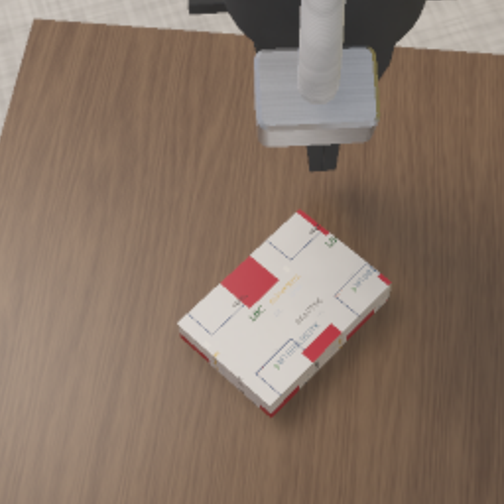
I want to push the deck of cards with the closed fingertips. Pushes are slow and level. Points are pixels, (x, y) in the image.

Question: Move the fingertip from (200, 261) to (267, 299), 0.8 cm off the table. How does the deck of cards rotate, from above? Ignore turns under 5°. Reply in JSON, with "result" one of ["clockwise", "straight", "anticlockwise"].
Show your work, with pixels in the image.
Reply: In the image, it goes mostly right.
The center of mass is at (286, 310).
The push's line passes through the center of mass.
Pushing right, through the center of mass, slides it with almost no turn.
Answer: {"result": "straight"}
